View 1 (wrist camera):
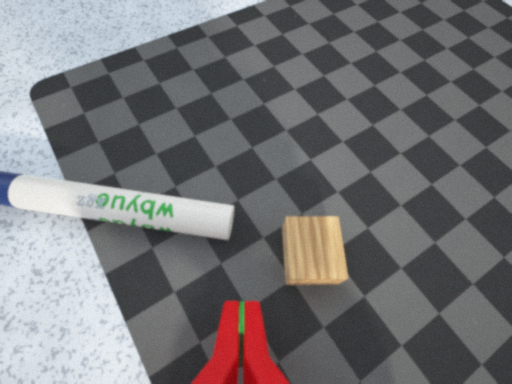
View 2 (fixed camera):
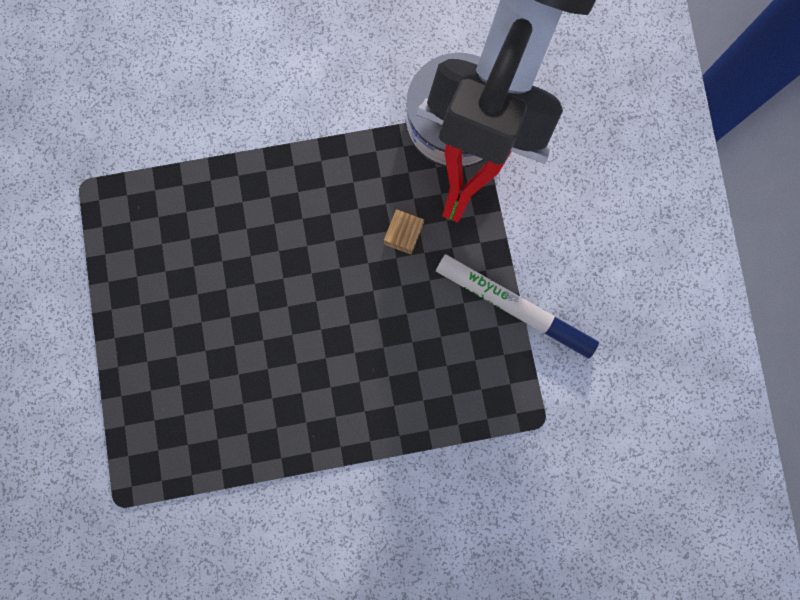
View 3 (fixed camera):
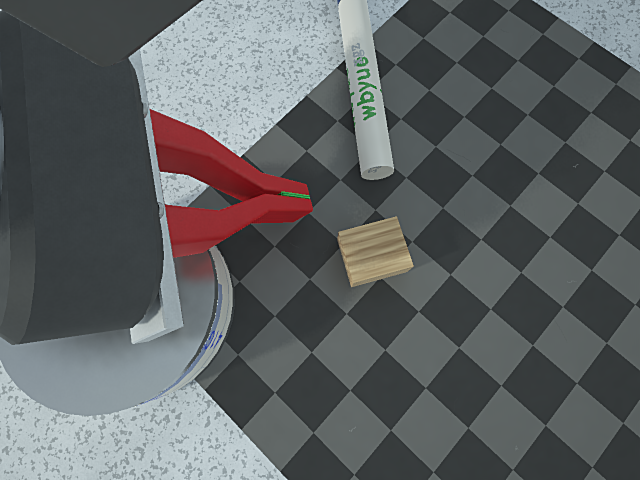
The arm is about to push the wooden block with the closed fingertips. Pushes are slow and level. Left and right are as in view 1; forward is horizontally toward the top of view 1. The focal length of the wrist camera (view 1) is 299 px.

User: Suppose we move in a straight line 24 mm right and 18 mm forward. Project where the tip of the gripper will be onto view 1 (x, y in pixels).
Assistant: [296, 273]

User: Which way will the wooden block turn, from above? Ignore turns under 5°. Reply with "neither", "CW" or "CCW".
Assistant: CCW
